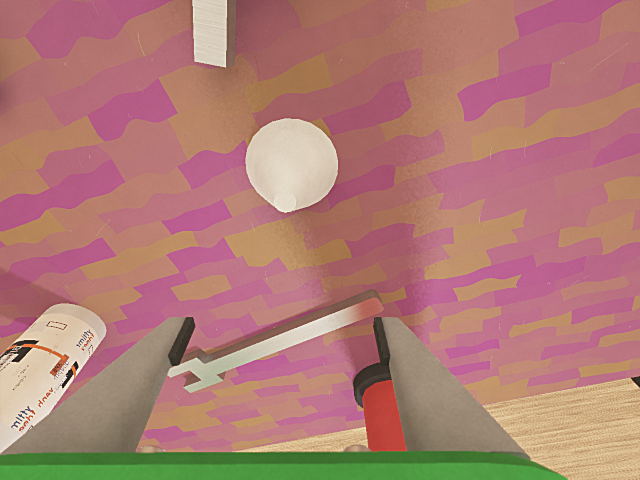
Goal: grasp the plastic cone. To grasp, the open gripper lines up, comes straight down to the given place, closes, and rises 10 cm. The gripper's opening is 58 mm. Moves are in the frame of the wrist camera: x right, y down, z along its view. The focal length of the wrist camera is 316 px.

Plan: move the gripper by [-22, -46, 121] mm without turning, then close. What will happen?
A finger catches its edge, and pushes it aside.
